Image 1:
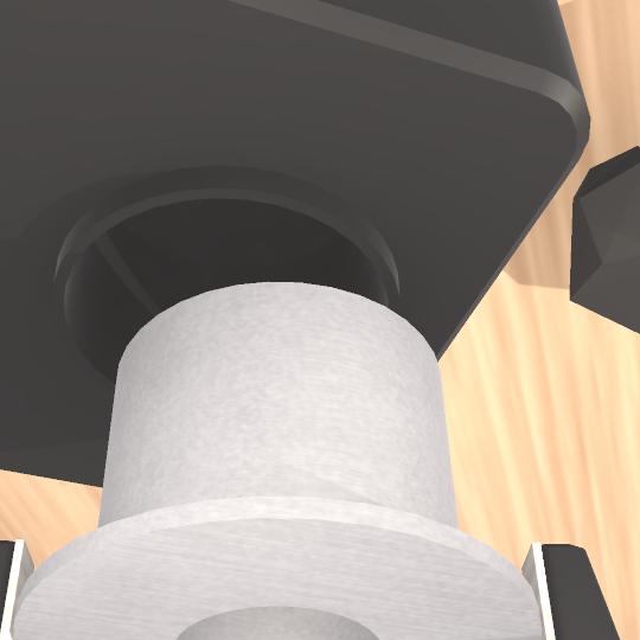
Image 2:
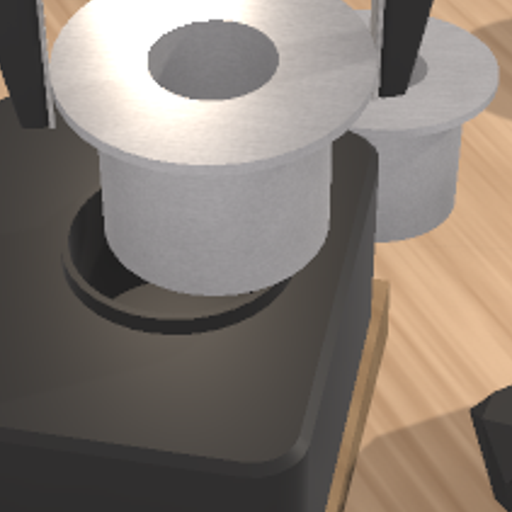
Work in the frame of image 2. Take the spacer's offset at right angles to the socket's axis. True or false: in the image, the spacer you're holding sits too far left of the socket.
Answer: False

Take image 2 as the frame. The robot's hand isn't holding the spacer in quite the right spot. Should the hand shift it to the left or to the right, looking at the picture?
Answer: It should shift it to the left.

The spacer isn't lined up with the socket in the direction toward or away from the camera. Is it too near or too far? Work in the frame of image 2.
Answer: Too near

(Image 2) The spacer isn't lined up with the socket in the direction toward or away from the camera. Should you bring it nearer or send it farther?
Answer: Farther

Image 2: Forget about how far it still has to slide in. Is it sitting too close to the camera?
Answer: Yes
